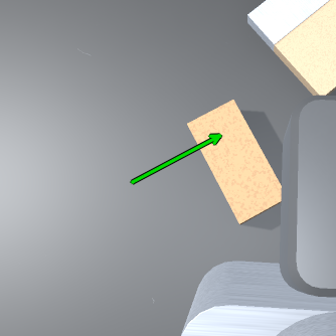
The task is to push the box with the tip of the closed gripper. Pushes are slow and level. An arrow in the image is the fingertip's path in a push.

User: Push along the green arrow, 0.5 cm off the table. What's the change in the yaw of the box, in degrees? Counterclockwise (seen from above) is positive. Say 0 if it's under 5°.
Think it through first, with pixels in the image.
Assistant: The push goes from [132, 182] to [219, 135].
In the image, it goes mostly right.
The center of mass is at [237, 163].
The push's line passes above the center of mass.
Pushing right, above the center of mass, turns it clockwise.
Answer: -30
